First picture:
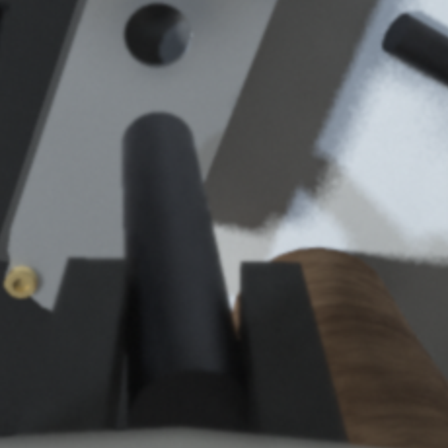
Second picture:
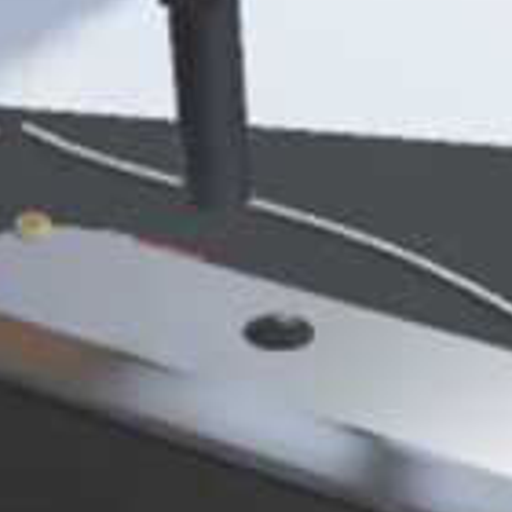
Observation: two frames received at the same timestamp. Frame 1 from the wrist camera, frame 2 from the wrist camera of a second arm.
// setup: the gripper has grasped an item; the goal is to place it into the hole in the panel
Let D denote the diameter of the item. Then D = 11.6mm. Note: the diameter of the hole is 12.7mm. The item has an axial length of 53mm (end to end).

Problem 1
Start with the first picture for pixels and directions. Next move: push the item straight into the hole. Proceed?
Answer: No. Tilt the item's rear end 3° left and 3° closer to the camera, pivoting on its tip. Move the item 10.6 mm closer to the camera. Then push it straight in.
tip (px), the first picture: (157, 145)
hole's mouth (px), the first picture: (157, 35)
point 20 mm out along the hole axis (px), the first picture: (157, 70)
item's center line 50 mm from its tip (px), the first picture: (188, 393)
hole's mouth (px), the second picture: (278, 332)
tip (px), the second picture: (218, 194)
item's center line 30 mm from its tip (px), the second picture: (204, 24)
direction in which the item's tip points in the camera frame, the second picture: [0.05, 0.81, 0.58]
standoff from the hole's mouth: 25.5 mm
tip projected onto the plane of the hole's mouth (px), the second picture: (218, 326)
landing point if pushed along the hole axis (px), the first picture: (158, 88)
